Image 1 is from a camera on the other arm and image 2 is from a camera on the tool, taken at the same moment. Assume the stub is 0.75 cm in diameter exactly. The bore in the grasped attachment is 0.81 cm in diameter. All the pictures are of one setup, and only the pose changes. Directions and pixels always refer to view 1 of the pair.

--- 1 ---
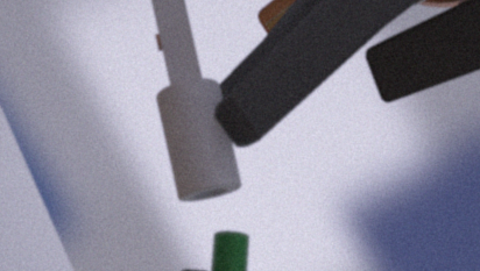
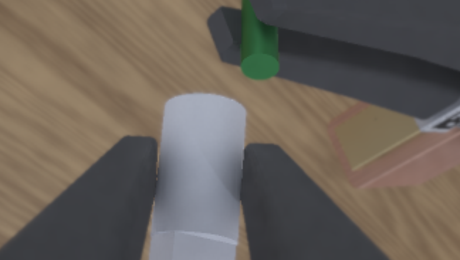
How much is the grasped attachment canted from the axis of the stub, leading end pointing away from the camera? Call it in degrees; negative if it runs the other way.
10
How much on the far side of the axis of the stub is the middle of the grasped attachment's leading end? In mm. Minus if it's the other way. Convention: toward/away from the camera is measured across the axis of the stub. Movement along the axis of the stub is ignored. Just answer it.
8.7
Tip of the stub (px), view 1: [231, 235]
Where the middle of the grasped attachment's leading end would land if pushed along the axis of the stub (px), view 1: [206, 244]

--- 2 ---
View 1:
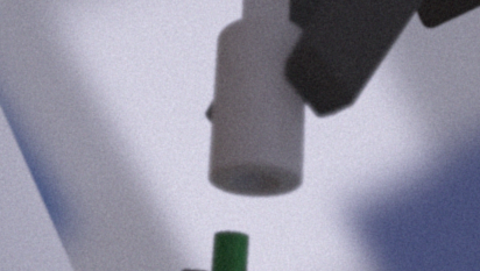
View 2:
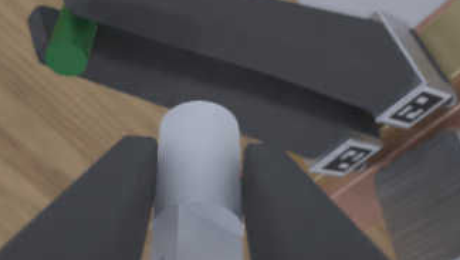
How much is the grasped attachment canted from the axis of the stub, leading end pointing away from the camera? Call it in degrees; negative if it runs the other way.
2
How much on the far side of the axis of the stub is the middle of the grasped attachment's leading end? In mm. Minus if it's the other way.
-28.0
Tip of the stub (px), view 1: [231, 235]
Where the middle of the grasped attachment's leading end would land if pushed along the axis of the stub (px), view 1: [254, 187]
